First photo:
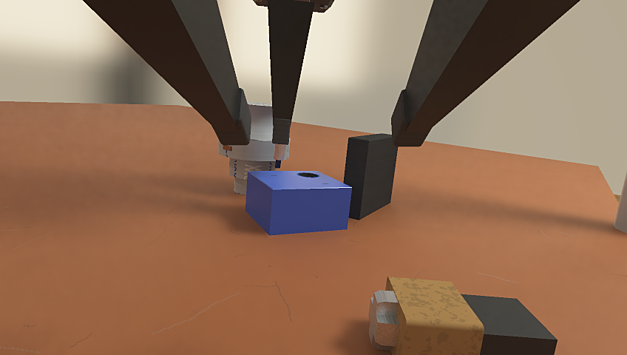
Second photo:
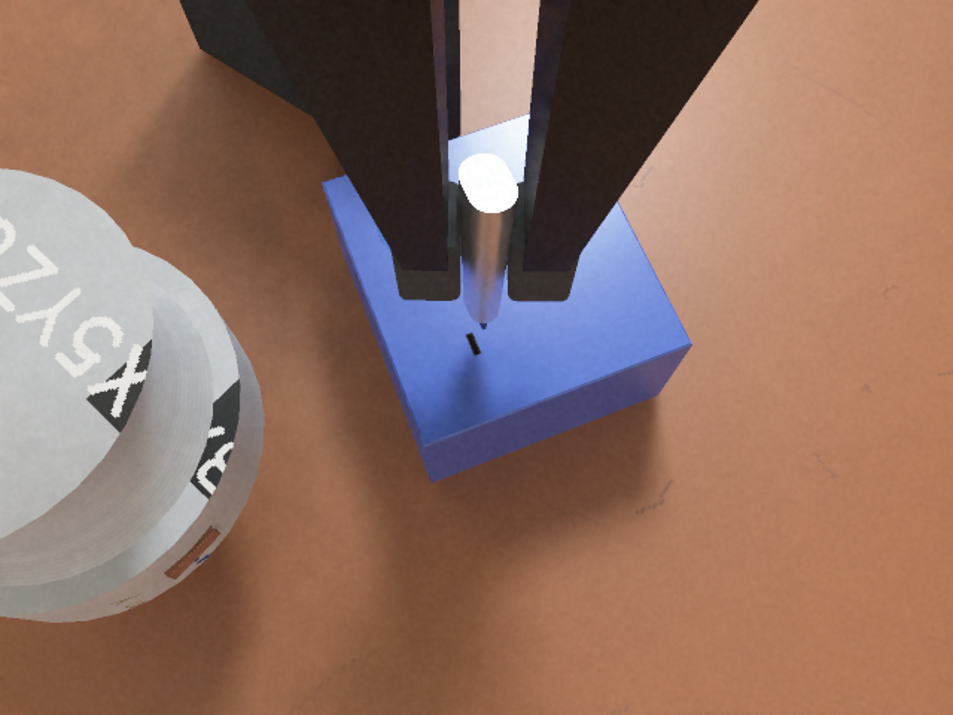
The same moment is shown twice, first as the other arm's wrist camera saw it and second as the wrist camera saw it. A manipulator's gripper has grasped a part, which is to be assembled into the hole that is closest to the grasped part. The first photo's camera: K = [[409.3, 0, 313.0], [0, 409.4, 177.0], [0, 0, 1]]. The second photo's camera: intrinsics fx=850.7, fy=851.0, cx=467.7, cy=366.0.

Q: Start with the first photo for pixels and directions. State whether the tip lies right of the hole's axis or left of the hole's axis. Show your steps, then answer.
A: Tip at [277, 168], hole at [273, 175]
Gap along the axis ≈ 5.5 mm
Pushed straight in, it lands at [276, 175]
Its miss has a component of 3.1 px right
Scale that way ≈ 1.47 px/mm
Offset = 3.1 / 1.47 = 2.1 mm
So: Right
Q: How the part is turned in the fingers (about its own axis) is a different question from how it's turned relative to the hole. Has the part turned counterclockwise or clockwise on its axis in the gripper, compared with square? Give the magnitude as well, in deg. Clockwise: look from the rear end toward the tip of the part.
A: 23° counterclockwise
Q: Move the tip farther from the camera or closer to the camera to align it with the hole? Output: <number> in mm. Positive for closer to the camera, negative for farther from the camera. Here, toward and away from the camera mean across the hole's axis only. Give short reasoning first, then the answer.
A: The first photo: tip at [277, 168], hole at [273, 175]
The second photo: tip at [480, 320], hole at [473, 344]
Let g be the gap along the axis, d the offset away from the first photo's camera, and s the offset to the right in the first photo
s ≈ 2.1 mm
In the first photo it looks 5.1 mm out along the axis: 0.98 g + 0.21 d = 5.1
In the second photo it looks 1.1 mm across the axis (right is positive): -1.0 d - 0.02 s = 1.1
Solving: g = 5.4 mm, d = -1.1 mm
So: -1.1
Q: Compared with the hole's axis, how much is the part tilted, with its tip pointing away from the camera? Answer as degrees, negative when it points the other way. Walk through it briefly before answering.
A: If it were straight, the part would be seen about 79° from end-on
It's seen about 78° from end-on
Its rear end leans 79 - 78 = 1° closer to the camera, so its tip points farther from the camera
So: 1
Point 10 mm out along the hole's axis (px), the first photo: [274, 161]
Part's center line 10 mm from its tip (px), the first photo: [279, 153]
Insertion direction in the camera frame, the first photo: [-0.09, 0.97, 0.21]
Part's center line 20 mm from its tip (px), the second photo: [483, 262]
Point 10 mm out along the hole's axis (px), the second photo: [473, 321]
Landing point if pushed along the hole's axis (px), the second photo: [479, 332]
